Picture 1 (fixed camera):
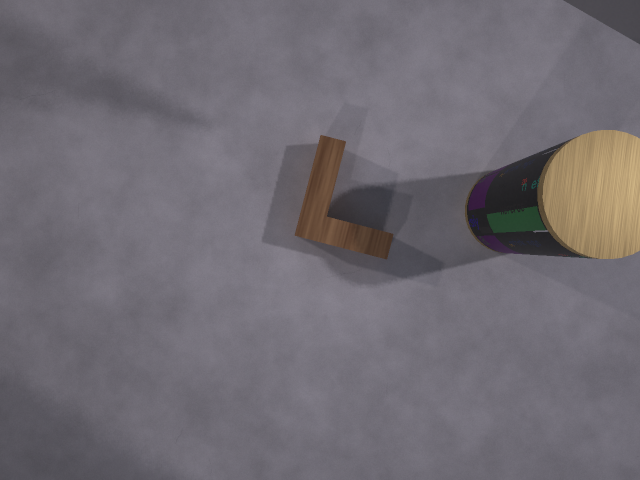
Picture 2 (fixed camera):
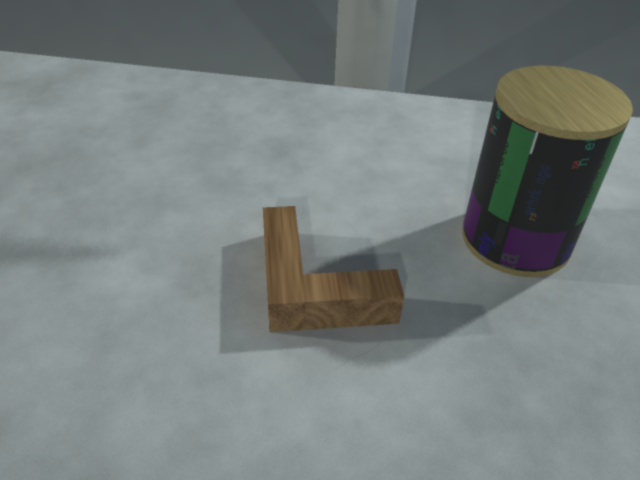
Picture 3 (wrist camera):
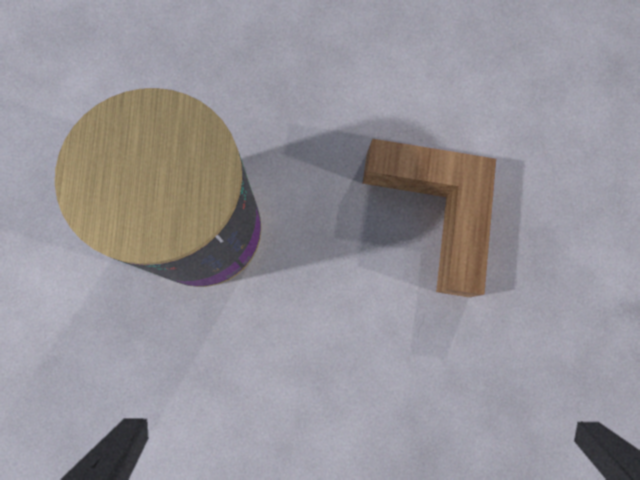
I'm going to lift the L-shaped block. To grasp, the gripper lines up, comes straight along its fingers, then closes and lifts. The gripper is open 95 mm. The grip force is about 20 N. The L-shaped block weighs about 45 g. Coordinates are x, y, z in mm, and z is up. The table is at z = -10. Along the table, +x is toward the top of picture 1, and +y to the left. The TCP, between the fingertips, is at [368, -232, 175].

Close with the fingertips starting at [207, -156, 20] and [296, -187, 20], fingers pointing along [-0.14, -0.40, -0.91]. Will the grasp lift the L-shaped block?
No
